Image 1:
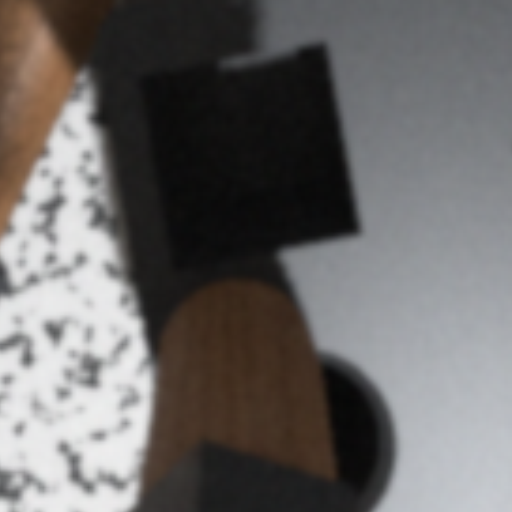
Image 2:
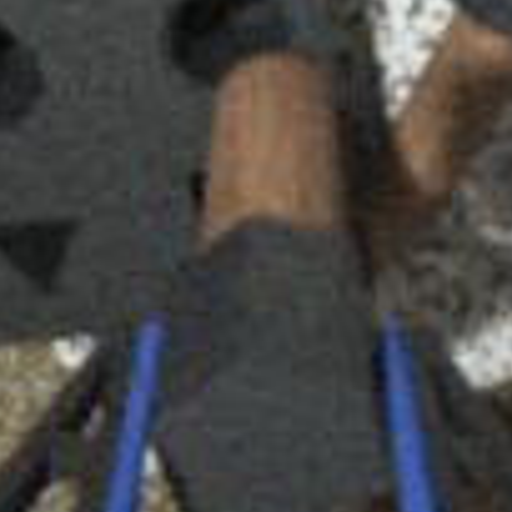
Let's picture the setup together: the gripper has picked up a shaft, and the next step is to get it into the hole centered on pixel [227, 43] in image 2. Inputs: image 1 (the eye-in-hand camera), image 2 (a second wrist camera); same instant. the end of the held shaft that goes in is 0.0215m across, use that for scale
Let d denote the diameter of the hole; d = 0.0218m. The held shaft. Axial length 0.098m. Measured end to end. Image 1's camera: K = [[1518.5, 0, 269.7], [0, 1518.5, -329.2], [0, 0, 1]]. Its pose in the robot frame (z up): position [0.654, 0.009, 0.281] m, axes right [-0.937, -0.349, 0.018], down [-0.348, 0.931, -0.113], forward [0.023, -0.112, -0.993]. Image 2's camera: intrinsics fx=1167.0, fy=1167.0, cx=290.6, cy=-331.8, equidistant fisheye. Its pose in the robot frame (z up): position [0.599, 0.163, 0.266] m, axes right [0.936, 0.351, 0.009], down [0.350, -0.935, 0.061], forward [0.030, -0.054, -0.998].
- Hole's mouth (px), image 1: (302, 446)
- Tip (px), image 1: (238, 362)
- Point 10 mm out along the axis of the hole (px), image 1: (305, 477)
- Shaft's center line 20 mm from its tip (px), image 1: (237, 418)
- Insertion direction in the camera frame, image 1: [-0.02, 0.11, 0.99]
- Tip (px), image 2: (275, 107)
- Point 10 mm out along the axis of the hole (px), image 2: (224, 64)
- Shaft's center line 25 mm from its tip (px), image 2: (274, 169)
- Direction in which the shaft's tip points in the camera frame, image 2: [-0.01, -0.06, 1.00]
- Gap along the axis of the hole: 3 mm
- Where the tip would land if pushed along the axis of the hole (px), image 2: (275, 101)
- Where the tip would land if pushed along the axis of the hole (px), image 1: (238, 356)

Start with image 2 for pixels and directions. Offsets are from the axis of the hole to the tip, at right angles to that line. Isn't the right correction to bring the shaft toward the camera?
Yes

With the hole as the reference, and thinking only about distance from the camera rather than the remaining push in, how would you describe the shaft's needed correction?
Closer to the camera

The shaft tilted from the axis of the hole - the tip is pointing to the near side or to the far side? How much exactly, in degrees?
0°

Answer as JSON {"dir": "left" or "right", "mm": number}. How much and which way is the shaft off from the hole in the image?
{"dir": "right", "mm": 9}

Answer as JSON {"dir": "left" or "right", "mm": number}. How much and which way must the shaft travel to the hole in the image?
{"dir": "left", "mm": 9}

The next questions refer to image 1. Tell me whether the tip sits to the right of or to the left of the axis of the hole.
Left

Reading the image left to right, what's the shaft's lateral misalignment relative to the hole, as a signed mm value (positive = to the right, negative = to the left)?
-8 mm
